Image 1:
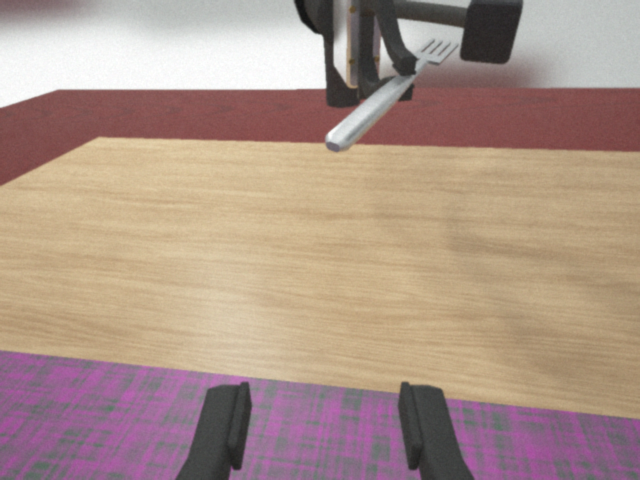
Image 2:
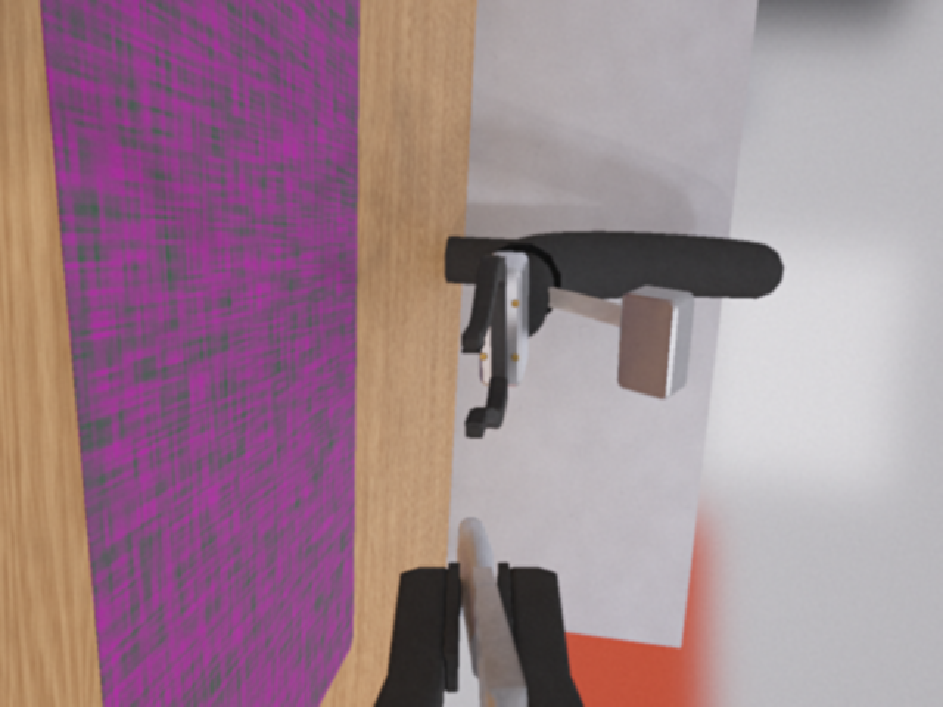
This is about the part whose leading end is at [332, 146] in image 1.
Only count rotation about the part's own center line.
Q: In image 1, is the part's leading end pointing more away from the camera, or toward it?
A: Toward
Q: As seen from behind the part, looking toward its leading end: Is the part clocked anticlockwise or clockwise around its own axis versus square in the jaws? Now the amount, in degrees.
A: 3° anticlockwise
